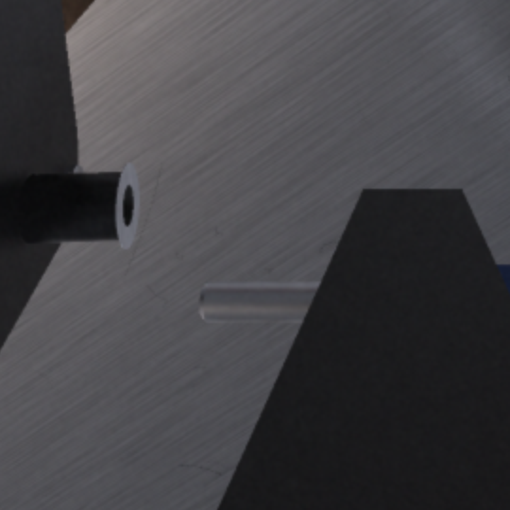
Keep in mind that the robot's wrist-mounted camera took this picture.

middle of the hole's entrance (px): (127, 205)
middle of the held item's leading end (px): (201, 301)
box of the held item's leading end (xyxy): [199, 287, 204, 315]
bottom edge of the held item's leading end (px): (201, 315)
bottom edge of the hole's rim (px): (126, 226)
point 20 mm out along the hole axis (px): (299, 200)
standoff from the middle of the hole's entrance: 11 mm
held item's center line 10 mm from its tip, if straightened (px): (296, 298)
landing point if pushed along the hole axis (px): (101, 304)
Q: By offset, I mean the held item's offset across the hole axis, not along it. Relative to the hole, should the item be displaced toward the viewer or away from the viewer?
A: Away from the viewer
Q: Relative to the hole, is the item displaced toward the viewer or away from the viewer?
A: Toward the viewer
